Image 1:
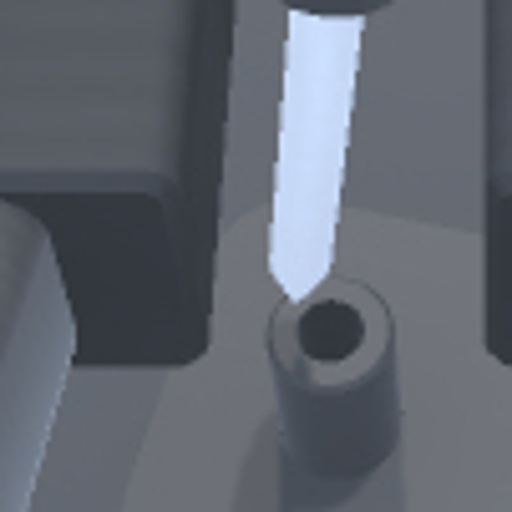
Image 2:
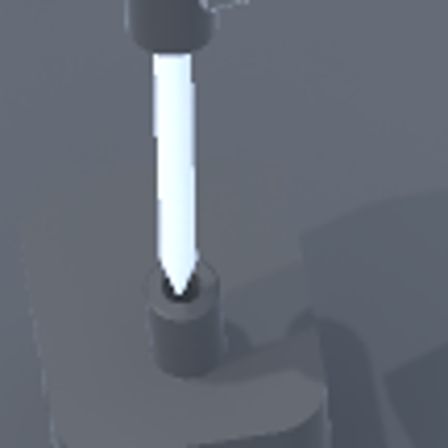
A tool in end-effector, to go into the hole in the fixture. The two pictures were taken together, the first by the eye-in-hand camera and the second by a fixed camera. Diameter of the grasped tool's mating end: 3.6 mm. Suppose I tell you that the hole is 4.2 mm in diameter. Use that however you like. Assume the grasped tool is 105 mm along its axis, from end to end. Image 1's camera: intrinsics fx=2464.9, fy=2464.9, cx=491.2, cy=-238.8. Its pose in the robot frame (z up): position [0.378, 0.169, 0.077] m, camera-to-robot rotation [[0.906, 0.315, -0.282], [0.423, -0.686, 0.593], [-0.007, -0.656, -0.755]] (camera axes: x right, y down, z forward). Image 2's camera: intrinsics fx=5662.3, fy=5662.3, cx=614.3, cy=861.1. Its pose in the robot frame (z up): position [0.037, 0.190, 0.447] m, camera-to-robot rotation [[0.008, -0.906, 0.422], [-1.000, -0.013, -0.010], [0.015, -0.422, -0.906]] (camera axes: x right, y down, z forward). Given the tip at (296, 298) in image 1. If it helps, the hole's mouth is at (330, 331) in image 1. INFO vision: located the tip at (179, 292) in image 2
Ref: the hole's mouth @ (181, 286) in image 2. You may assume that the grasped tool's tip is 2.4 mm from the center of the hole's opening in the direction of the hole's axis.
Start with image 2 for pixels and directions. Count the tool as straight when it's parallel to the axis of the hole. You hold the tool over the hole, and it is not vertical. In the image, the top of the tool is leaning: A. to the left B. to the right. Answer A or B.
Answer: B

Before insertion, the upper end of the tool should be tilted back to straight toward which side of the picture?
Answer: Left

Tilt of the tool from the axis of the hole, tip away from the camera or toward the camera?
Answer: Toward

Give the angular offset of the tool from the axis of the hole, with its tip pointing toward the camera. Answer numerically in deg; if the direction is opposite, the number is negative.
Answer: 8

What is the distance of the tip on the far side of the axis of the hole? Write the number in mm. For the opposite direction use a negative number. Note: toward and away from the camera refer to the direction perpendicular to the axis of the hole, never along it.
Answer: -2.2

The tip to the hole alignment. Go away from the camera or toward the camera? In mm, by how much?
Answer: Away, 2.2 mm
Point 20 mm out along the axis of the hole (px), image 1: (310, 156)
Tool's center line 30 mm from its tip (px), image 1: (321, 57)
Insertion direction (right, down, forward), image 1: [0.01, 0.66, 0.75]
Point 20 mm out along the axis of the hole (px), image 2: (171, 183)
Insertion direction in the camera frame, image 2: [-0.01, 0.42, 0.91]
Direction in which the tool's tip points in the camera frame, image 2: [-0.05, 0.54, 0.84]
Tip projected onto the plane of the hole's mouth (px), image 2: (180, 304)
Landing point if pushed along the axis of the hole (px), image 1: (298, 316)

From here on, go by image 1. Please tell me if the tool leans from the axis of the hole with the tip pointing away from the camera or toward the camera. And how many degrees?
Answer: Away, 6°

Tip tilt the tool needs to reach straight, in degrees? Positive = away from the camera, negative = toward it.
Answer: -6°

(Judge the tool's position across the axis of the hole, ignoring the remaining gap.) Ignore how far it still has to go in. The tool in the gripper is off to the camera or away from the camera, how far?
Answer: Away from the camera, 1.3 mm.

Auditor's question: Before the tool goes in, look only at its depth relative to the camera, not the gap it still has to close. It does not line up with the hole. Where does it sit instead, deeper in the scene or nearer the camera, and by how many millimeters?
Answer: Deeper in the scene, 1.3 mm
